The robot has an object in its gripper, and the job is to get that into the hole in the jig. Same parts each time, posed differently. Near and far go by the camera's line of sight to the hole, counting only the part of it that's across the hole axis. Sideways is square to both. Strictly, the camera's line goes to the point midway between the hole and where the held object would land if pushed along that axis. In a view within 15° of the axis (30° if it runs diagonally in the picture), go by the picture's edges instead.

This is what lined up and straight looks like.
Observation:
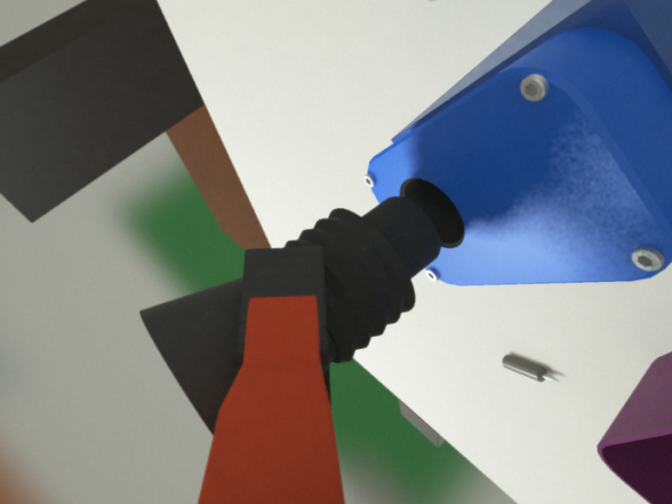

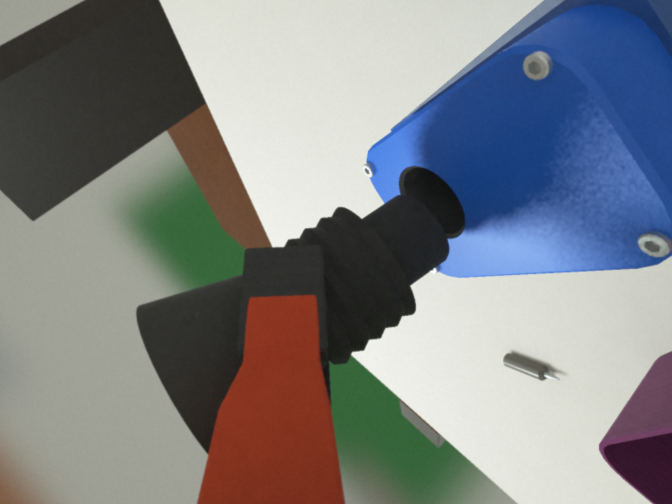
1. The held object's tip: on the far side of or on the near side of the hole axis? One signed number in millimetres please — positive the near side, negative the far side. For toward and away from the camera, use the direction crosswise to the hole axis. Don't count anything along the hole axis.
1.8

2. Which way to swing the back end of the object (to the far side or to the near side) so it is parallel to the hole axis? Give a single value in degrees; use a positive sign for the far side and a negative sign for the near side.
-6.7

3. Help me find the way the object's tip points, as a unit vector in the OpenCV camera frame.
[0.83, -0.53, 0.19]

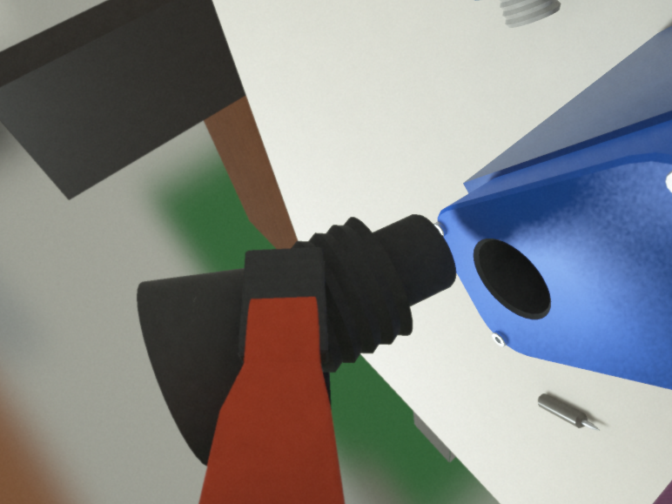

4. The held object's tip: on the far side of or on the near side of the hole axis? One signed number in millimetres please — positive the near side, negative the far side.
-2.1

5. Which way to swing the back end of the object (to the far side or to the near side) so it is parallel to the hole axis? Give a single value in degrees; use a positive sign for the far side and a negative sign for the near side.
-4.3

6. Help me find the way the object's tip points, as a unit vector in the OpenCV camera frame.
[0.91, -0.39, 0.15]

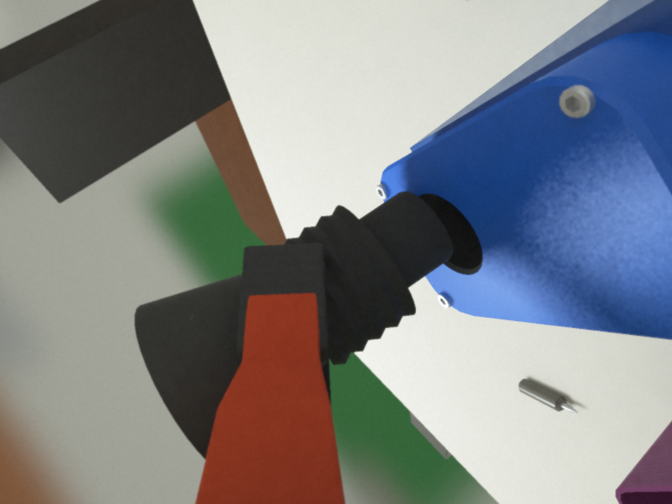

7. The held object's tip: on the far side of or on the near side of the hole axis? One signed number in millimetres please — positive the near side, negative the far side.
-1.7

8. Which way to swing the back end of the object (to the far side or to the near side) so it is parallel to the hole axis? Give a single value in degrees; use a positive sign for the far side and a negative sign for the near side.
-9.7

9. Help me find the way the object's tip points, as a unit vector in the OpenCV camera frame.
[0.83, -0.54, 0.11]

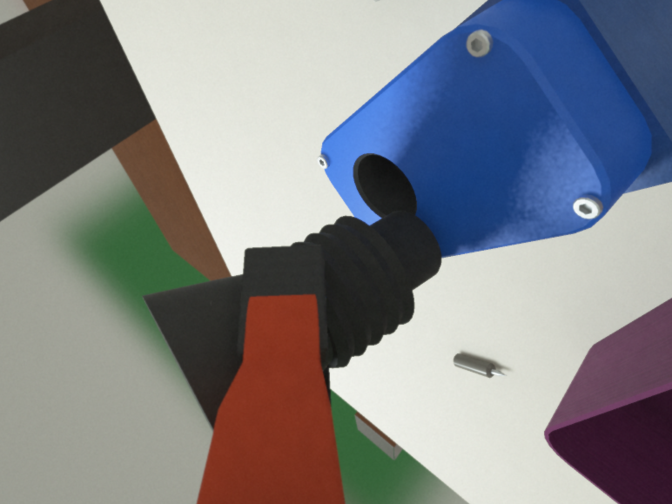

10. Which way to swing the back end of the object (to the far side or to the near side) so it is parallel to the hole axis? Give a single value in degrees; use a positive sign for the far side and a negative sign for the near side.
-1.7

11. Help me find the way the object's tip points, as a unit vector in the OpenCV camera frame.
[0.83, -0.43, 0.36]
